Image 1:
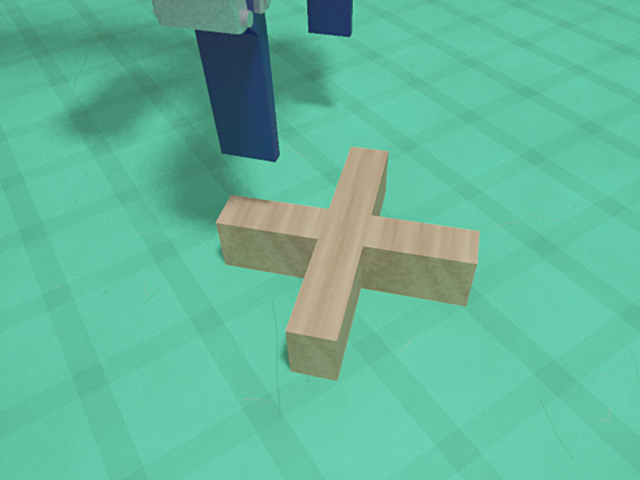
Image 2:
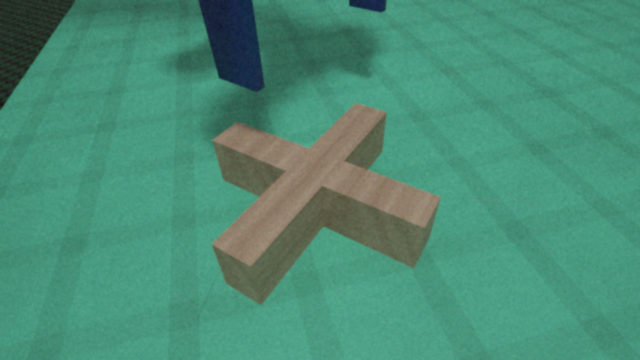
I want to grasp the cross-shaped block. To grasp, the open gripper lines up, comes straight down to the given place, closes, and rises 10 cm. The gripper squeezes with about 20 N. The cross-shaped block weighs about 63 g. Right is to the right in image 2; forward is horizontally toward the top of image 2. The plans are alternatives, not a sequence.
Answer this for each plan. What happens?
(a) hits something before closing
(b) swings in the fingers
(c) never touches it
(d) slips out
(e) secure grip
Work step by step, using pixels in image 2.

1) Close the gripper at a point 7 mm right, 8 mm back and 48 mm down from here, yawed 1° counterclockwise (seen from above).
Open fingertips: [273, 171] and [370, 84]
Their height above the table: 9 mm
Way in: a finger hits the cross-shaped block at [288, 154].
Answer: a

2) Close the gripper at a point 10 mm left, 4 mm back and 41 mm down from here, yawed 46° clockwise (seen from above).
Open fingertips: [210, 119] and [385, 99]
Their height above the table: 16 mm
Way in: clear.
Between the pads: nothing. They close 6 mm to the side of it.
Answer: c
